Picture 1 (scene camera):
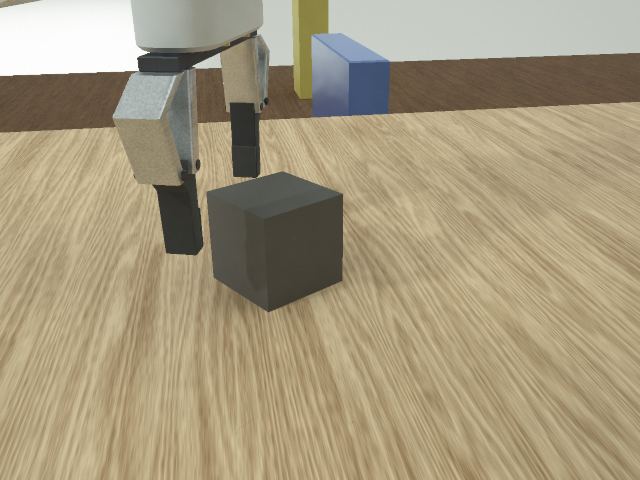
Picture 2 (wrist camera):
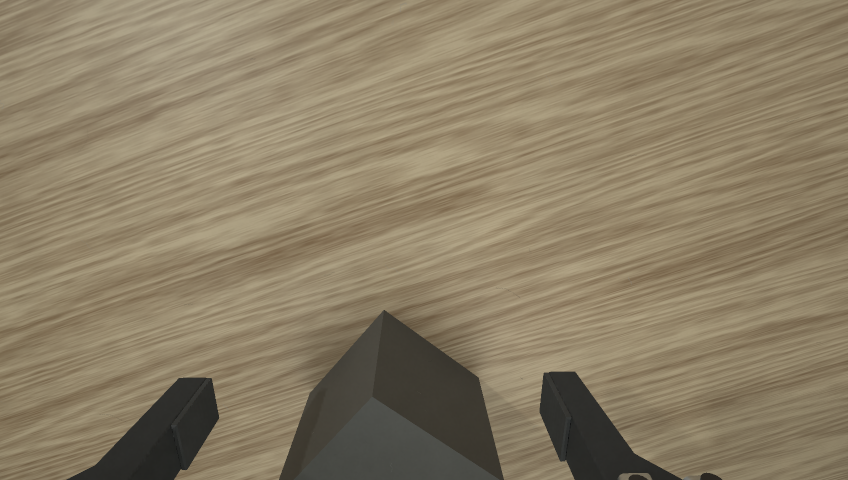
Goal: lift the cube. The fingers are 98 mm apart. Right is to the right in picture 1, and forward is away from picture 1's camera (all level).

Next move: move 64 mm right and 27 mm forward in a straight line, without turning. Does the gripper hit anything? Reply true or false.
true
